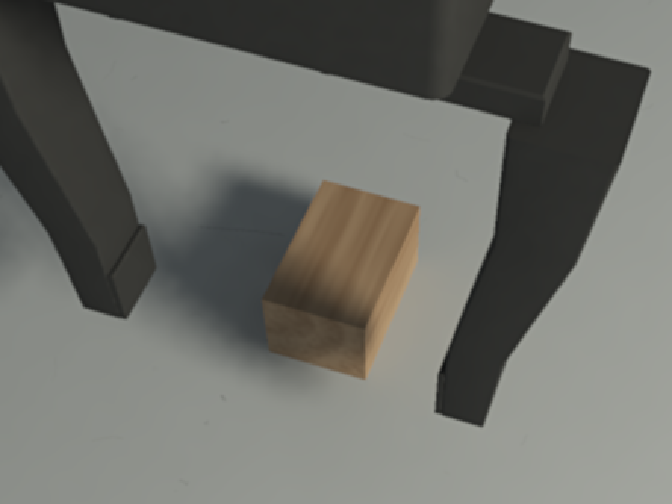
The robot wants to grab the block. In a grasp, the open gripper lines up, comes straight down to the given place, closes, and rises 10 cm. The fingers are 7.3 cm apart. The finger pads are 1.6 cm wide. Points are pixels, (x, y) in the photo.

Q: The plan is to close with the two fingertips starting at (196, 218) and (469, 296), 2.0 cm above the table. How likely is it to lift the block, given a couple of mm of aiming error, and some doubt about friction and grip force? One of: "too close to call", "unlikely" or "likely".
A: too close to call
